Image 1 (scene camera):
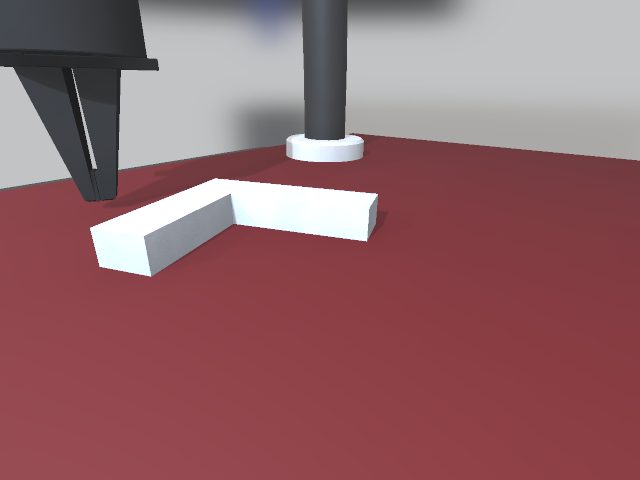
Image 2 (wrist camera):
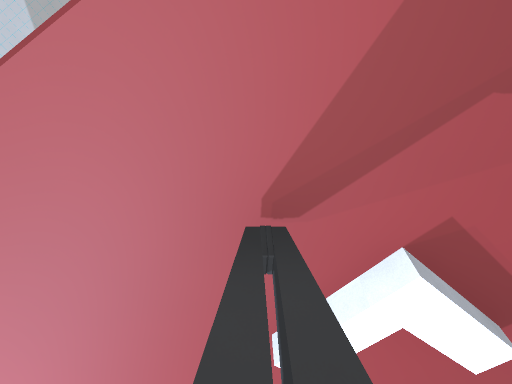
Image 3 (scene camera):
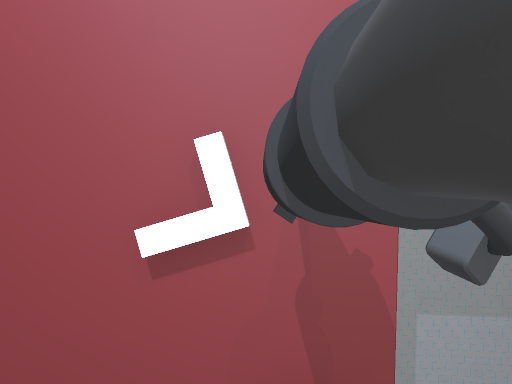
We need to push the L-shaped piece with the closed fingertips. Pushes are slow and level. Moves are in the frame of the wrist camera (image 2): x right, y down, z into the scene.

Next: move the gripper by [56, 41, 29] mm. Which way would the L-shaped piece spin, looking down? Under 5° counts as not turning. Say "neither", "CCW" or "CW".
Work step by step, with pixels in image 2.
The push goes from [264, 233] to [368, 303].
In image 2, it goes mostly right.
The center of mass is at [399, 323]. Projected to the push's height, it's at [397, 319].
The push's line passes through the center of mass.
Pushing right, through the center of mass, slides it with almost no turn.
Answer: neither

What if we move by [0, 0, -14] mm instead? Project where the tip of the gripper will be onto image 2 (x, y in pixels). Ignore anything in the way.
[265, 238]

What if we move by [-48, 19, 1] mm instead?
[155, 276]
